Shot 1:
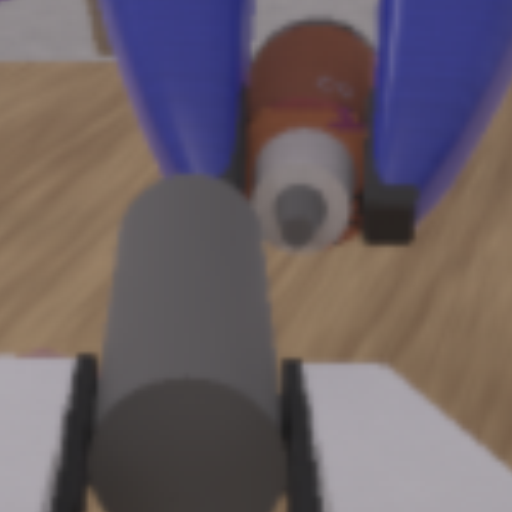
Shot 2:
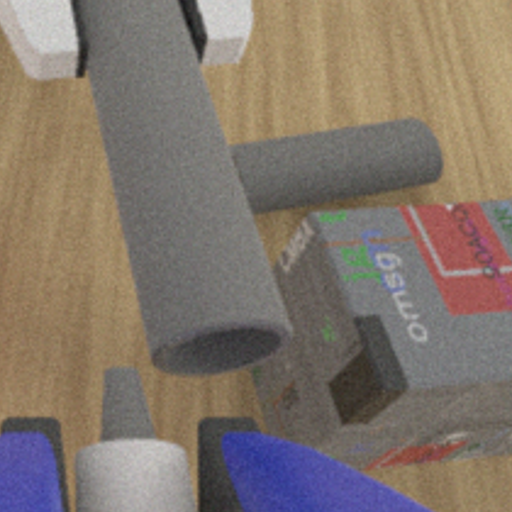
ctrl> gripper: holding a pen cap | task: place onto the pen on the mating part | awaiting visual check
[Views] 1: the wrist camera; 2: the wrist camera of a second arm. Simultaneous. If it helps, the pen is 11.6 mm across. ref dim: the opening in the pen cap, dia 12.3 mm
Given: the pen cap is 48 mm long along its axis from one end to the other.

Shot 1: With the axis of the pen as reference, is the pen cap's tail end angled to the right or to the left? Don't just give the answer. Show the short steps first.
Leading end at (190, 241)
30 mm back along its center line: (188, 364)
If it were straight, that would be at (153, 363)
The difference has a component of 34.6 px to the right
At about 11.65 px/mm, that's 34.6 / 11.65 = 3.0 mm
Its tail end leans asin(3.0 / 30) = 6° that way, so its leading end points to the left
Final answer: right

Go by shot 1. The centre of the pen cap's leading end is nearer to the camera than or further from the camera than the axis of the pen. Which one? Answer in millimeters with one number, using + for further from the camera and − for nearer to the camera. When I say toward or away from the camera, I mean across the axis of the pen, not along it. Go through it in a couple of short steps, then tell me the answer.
Shot 1: leading end at (190, 241), pen at (297, 232)
Shot 2: leading end at (222, 351), pen at (121, 372)
Let g be the gap along the axis, d the offset away from shot 1's camera, and s the offset to the right in shot 1
s ≈ -10.6 mm
In shot 1 it looks 2.3 mm out along the axis: 0.35 g + 0.93 d + 0.09 s = 2.3
In shot 2 it looks 1.4 mm out along the axis: 0.95 g - 0.3 d - 0.01 s = 1.4
Solving: g = 2.2 mm, d = 2.7 mm
Final answer: +2.7

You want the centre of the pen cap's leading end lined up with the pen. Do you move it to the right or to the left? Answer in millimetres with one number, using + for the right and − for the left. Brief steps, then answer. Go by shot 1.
Leading end at (190, 241), pen at (297, 232)
Gap along the axis ≈ 2.2 mm
Pushed straight on, it lands at (192, 234)
Its miss has a component of 102.1 px to the left
Scale that way ≈ 9.64 px/mm
Offset = 102.1 / 9.64 = 10.6 mm
Final answer: +10.6
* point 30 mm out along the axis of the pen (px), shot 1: (282, 352)
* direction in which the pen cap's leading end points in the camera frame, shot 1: [0.09, -0.36, 0.93]
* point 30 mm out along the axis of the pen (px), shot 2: (95, 116)
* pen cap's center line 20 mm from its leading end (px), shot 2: (172, 175)
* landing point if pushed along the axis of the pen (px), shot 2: (227, 375)
